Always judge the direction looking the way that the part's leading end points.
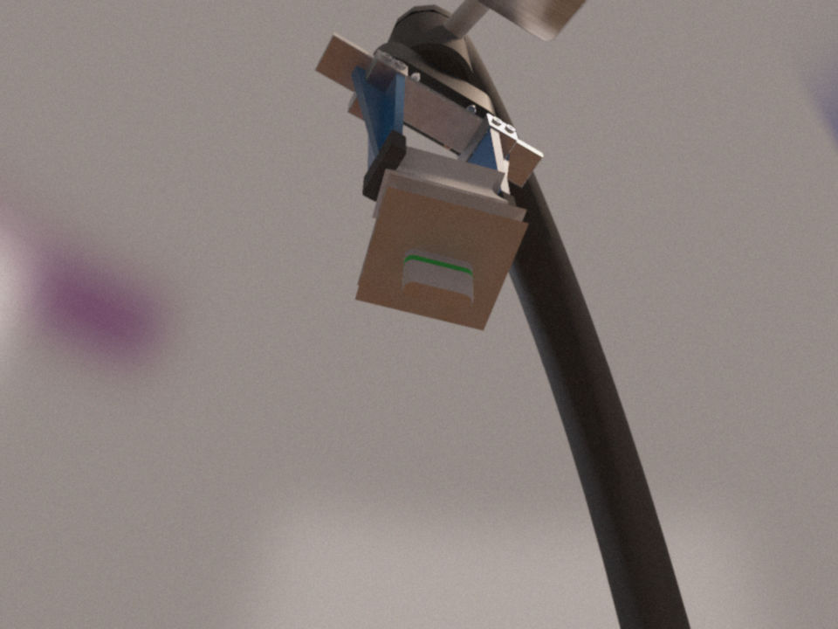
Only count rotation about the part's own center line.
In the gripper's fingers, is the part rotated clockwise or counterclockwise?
clockwise

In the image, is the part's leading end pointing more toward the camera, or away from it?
toward
